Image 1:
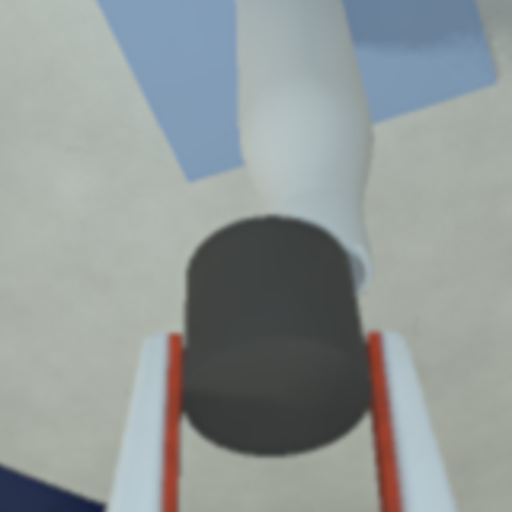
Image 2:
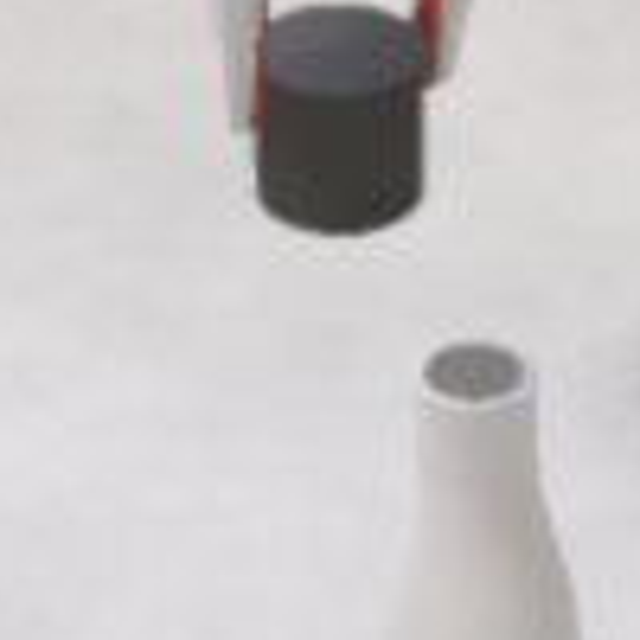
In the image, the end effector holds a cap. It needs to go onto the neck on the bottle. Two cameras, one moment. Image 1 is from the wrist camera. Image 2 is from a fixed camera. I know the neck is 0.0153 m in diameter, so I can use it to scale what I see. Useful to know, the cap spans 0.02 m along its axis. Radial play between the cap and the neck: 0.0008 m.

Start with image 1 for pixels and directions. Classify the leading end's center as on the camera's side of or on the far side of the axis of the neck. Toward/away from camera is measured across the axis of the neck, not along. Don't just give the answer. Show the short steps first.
Image 1: leading end at (269, 277), neck at (325, 277)
Image 2: leading end at (340, 189), neck at (474, 371)
Let g be the gap along the axis, d the offset away from image 1's camera, and s the offset to the right in image 1
s ≈ -7.7 mm
In image 1 it looks -0.8 mm out along the axis: 0.68 g + 0.73 d + 0.03 s = -0.8
In image 2 it looks 22.0 mm out along the axis: 0.82 g - 0.49 d + 0.29 s = 22.0
Solving: g = 18.7 mm, d = -18.2 mm
Final answer: camera's side
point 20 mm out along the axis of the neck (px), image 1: (337, 373)
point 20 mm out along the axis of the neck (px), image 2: (472, 233)
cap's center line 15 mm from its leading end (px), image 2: (338, 85)
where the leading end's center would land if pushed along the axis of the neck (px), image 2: (344, 318)
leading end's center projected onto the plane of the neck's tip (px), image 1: (264, 188)

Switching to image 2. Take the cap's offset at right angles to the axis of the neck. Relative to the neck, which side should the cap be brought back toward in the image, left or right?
Right

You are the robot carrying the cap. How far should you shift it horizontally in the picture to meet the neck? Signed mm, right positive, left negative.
+15.8 mm
